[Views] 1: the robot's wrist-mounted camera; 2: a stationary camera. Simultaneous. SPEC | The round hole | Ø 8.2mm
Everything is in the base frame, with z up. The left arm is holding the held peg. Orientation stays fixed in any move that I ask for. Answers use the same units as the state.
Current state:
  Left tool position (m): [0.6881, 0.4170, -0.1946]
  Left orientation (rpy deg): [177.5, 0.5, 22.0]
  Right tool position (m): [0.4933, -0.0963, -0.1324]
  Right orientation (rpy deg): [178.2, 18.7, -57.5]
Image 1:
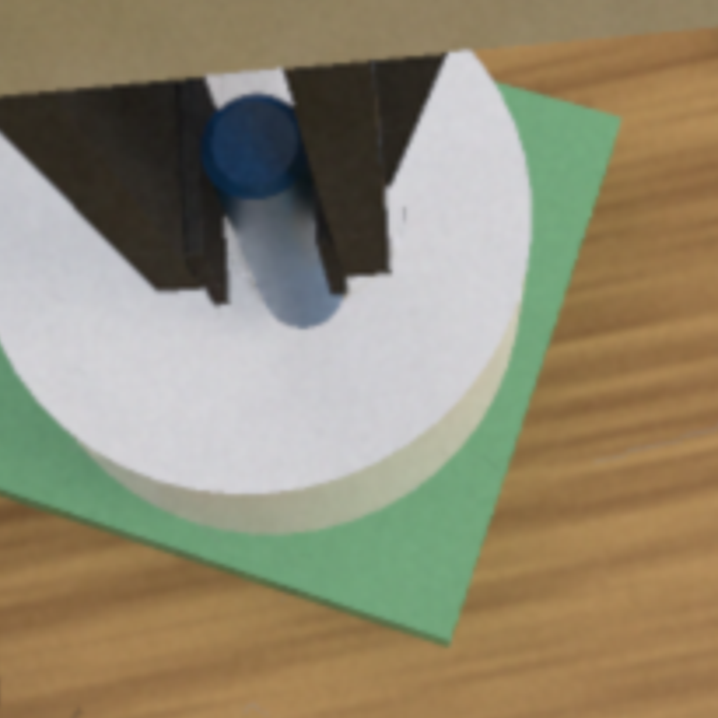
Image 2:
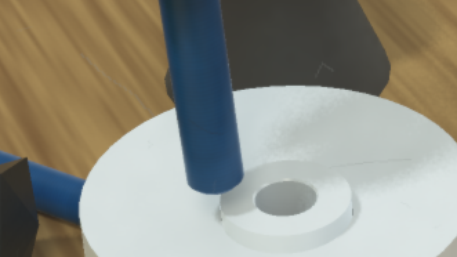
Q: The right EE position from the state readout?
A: [0.4933, -0.0963, -0.1324]
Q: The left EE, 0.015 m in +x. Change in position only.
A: [0.0150, 0.0000, 0.0000]
